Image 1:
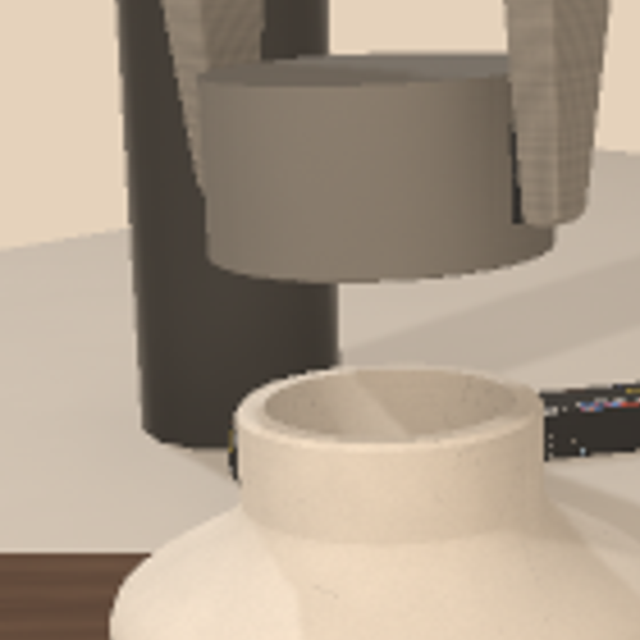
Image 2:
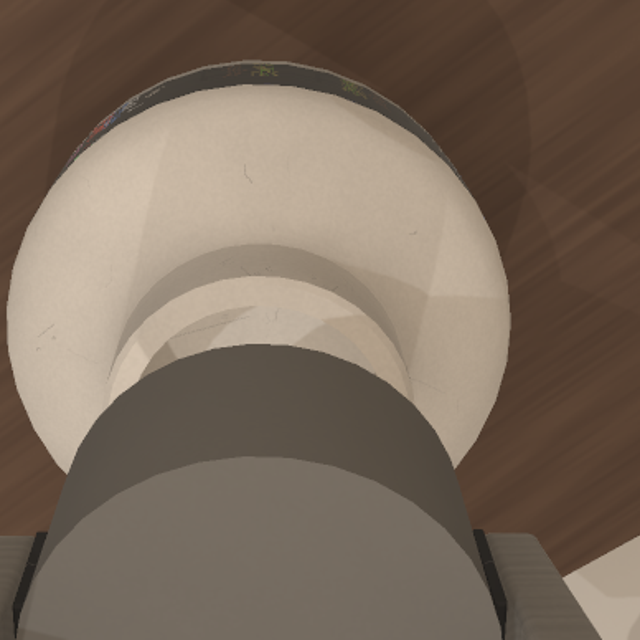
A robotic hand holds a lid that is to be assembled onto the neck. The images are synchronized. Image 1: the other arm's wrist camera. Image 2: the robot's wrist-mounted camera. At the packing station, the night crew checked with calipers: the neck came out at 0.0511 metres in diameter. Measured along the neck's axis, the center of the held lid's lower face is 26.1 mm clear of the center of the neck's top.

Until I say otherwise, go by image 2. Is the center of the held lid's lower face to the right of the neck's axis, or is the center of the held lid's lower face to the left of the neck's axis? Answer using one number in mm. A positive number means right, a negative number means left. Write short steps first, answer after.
Leading end at [262, 527], neck at [259, 426]
Gap along the axis ≈ 26.1 mm
Pushed straight on, it lands at [262, 434]
Its miss has a component of 2.8 px right
Scale that way ≈ 6.18 px/mm
Offset = 2.8 / 6.18 = 0.5 mm
So: 0.5
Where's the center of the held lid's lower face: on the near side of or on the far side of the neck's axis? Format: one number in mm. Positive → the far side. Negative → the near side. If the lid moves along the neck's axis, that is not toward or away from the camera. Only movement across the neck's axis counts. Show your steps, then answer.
Image 2: leading end at [262, 527], neck at [259, 426]
Image 1: leading end at [381, 248], neck at [389, 401]
Let g be the gap along the axis, d the offset away from image 2's camera, and s the offset to the right in image 2
s ≈ 0.5 mm
In image 2 it looks 13.7 mm out along the axis: 0.48 g + 0.88 d = 13.7
In image 1 it looks 24.8 mm out along the axis: 0.96 g - 0.21 d - 0.16 s = 24.8
Solving: g = 26.2 mm, d = 1.3 mm
So: 1.3
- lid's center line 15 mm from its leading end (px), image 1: [377, 155]
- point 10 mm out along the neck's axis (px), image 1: [387, 342]
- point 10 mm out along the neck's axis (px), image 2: [259, 458]
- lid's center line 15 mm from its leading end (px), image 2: [260, 596]
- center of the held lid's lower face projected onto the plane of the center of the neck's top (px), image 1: [386, 403]
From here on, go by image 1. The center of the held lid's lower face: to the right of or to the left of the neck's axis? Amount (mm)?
0.5 mm left
